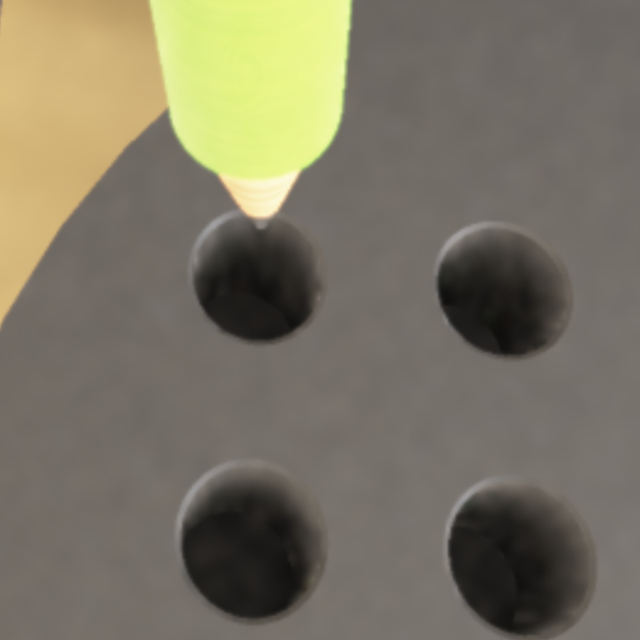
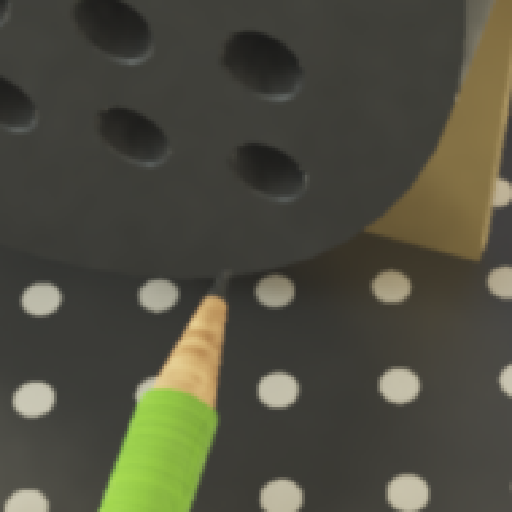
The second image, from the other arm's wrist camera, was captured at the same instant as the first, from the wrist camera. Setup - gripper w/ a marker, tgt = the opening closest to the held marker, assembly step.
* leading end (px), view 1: (261, 221)
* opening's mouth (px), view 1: (257, 274)
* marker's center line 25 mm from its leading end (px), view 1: (257, 146)
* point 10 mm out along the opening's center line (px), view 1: (263, 253)
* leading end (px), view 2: (226, 270)
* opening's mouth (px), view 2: (267, 172)
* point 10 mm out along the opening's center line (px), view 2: (253, 204)
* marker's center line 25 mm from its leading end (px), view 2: (195, 360)
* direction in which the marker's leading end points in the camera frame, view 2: [0.23, -0.84, 0.49]
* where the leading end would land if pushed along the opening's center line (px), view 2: (274, 165)
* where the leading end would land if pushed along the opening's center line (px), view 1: (243, 296)
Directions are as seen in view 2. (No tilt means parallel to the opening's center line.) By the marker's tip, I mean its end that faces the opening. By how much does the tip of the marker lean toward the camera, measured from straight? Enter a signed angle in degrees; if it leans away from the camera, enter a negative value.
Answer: -2°
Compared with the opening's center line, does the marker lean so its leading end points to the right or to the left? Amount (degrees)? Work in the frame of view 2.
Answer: 5° left
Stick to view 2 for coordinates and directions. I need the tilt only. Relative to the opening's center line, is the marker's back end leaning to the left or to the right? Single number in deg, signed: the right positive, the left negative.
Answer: 5
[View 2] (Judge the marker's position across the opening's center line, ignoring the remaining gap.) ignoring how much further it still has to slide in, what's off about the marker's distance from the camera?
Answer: it's too close
